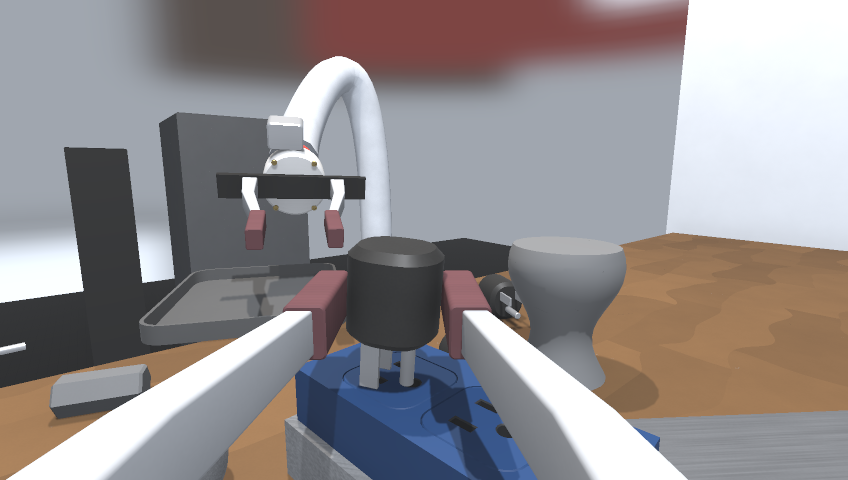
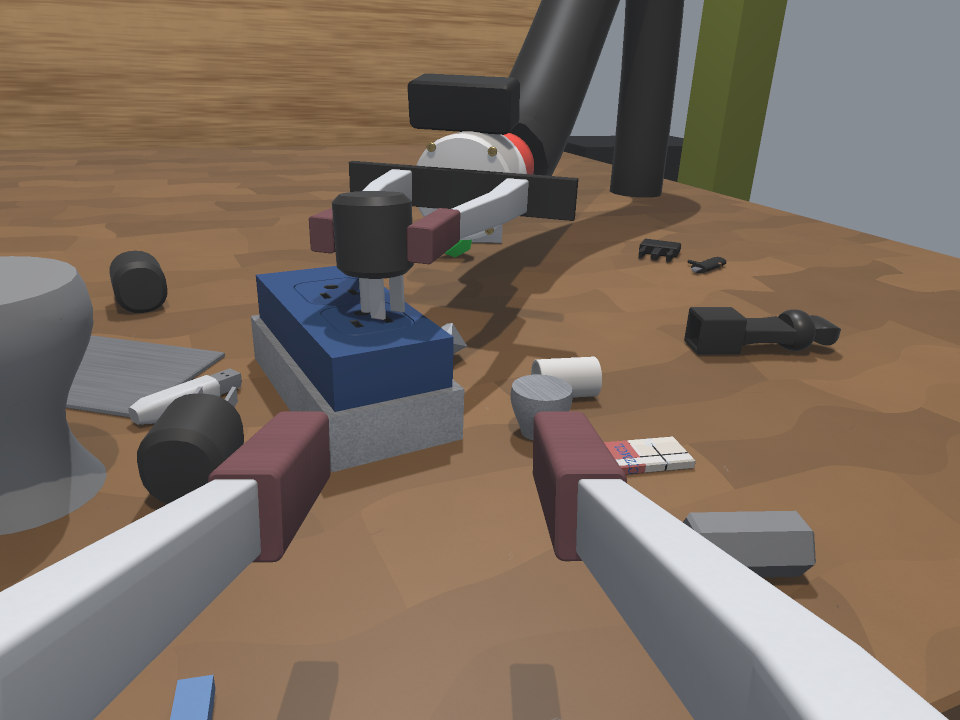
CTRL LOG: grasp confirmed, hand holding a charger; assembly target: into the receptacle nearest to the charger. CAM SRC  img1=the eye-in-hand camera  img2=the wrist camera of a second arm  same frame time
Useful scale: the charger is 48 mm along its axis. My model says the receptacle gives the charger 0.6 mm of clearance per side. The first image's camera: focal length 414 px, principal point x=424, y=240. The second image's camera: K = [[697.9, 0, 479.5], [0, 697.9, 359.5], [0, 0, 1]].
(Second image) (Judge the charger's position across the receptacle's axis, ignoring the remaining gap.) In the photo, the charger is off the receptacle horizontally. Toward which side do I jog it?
The left side
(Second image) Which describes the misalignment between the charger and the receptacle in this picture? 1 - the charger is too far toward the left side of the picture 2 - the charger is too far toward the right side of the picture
2
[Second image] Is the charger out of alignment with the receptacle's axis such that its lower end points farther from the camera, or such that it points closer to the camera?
Closer
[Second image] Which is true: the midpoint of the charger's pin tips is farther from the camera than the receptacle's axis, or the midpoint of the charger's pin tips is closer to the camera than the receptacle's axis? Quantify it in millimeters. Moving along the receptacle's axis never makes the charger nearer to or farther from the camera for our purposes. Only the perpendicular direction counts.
Farther, 2 mm
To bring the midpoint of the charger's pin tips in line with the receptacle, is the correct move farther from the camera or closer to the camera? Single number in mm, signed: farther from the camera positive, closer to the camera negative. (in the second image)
-2
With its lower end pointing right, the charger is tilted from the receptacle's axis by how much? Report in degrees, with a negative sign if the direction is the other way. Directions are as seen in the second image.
2
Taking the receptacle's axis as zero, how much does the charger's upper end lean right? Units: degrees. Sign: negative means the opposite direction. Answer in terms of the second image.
-2
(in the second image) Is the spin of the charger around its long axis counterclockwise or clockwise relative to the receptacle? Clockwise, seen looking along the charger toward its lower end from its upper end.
Counterclockwise
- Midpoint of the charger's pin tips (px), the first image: x=390, y=380
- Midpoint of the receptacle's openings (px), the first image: x=400, y=376
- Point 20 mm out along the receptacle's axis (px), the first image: x=399, y=322
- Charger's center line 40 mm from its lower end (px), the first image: x=396, y=268
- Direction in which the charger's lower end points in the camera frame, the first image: [-0.07, 0.97, 0.23]
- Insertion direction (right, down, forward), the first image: [0.00, 0.99, 0.17]
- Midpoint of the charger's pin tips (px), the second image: x=378, y=313
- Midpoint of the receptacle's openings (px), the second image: x=367, y=317
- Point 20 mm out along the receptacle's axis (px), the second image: x=365, y=269
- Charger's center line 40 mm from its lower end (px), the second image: x=372, y=214
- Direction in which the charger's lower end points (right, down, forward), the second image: [0.01, 0.94, 0.33]
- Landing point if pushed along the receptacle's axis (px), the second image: x=378, y=315
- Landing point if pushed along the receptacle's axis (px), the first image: x=390, y=382
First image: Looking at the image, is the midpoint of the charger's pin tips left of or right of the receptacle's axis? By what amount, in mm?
Left, 4 mm
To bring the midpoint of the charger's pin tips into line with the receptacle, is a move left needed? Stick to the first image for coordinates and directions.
No
